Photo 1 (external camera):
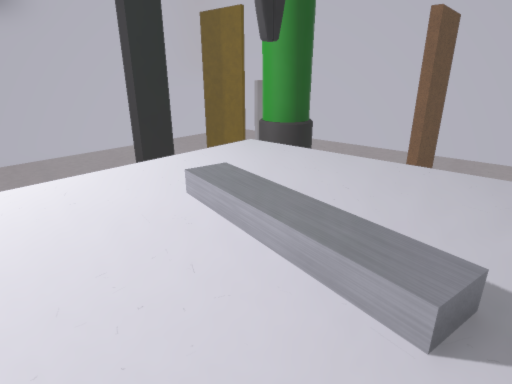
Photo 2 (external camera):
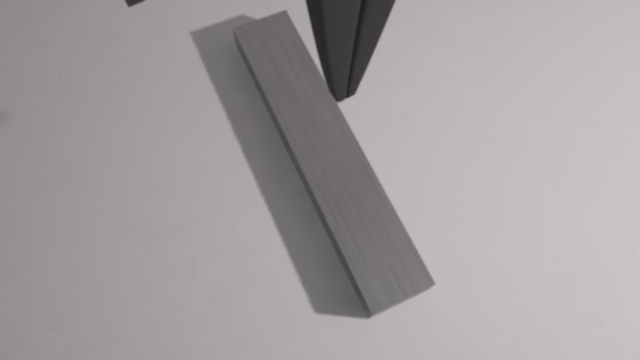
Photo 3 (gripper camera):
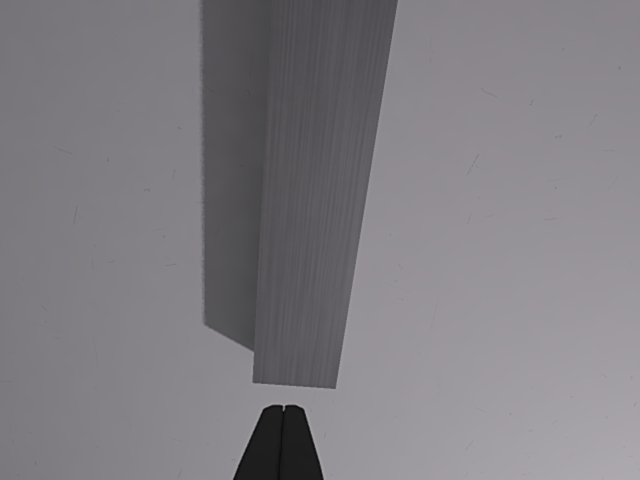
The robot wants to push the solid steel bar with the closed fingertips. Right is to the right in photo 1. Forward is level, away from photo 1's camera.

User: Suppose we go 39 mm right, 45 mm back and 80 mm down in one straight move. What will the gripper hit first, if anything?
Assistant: Nothing
